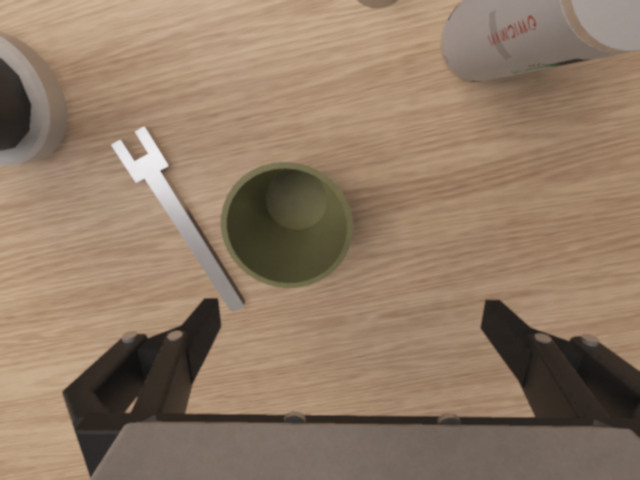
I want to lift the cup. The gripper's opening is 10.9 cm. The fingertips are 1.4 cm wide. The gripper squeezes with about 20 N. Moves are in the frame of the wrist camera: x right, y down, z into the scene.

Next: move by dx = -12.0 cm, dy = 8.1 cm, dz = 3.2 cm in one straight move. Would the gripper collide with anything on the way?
No.

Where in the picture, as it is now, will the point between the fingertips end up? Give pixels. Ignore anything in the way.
(108, 460)
